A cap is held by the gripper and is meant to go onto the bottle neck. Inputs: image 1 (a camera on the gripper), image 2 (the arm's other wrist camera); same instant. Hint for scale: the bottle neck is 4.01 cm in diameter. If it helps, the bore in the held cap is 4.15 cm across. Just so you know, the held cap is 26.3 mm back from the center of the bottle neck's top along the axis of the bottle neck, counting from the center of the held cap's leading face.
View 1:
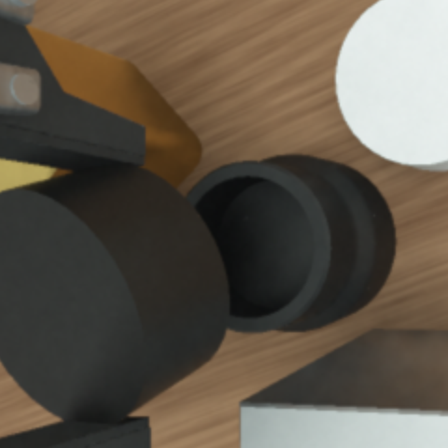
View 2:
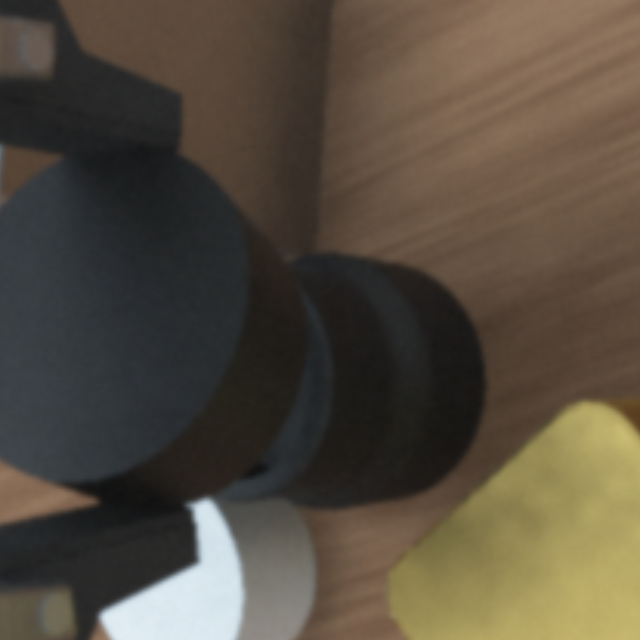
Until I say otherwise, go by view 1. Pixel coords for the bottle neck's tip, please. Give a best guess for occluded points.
(247, 247)
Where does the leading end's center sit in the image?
(142, 272)
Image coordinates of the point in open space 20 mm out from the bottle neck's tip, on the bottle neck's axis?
(202, 251)
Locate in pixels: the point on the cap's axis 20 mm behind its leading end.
(52, 312)
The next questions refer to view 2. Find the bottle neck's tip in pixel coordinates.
(230, 380)
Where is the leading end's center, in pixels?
(161, 354)
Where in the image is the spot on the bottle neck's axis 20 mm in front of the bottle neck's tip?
(144, 378)
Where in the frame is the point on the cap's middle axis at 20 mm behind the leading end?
(88, 305)
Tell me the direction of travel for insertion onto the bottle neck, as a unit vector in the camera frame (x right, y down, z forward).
[0.38, 0.12, 0.92]
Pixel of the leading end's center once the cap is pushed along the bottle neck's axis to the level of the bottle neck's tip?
(276, 359)
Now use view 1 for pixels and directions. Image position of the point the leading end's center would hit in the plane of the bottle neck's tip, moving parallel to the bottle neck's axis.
(209, 263)
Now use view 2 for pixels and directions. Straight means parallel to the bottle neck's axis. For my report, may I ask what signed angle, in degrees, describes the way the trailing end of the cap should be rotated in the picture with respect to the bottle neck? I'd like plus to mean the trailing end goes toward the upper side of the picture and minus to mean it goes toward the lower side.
-16°
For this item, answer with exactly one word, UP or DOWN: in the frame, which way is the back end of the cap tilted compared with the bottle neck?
UP
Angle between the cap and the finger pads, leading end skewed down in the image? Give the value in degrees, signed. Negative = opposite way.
19
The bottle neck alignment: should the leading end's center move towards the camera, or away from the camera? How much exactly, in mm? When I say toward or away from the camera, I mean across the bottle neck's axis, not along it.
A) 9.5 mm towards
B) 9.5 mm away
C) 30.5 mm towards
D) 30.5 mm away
B
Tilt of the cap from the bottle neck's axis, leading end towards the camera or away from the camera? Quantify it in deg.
away, 15°
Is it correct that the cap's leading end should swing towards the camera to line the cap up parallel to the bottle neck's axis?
yes
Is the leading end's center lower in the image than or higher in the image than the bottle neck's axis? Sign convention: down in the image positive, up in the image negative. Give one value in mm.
-3.5
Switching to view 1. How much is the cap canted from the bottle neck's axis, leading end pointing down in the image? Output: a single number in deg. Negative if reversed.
-15
